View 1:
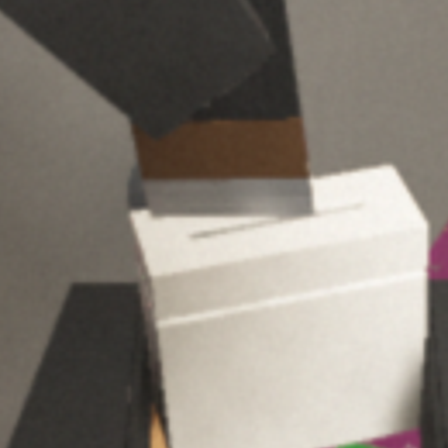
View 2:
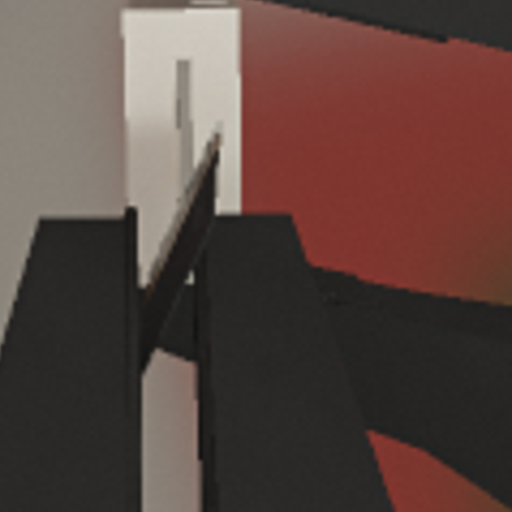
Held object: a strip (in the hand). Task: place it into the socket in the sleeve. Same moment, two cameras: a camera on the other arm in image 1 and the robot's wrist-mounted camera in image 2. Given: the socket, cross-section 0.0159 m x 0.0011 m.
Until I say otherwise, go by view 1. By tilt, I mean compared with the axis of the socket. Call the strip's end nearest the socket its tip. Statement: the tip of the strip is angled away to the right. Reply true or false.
true

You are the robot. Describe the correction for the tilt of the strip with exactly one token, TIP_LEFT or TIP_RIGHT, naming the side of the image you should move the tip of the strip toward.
TIP_LEFT

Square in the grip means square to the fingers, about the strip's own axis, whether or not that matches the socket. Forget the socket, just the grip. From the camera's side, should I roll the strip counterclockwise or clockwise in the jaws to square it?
counterclockwise

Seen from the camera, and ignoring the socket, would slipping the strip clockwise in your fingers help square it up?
No

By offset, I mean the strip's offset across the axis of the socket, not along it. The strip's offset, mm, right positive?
-4 mm

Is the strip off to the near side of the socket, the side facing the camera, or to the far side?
near

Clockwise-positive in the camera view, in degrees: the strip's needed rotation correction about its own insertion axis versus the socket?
-25°

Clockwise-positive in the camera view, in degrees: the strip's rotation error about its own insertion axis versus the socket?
25°
